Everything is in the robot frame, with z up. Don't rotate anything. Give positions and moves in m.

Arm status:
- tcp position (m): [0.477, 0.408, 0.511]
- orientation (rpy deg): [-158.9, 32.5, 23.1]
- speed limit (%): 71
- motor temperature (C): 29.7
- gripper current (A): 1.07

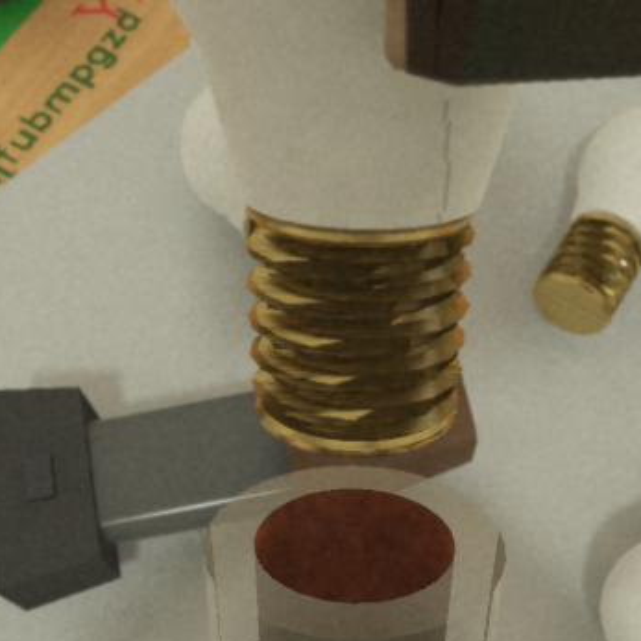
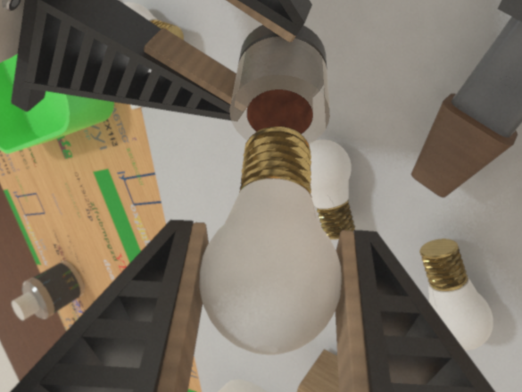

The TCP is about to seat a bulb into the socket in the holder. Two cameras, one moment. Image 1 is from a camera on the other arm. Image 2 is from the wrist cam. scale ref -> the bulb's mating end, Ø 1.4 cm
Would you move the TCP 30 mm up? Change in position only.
[0.000, 0.000, 0.030]

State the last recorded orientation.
[-158.9, 32.5, 23.1]
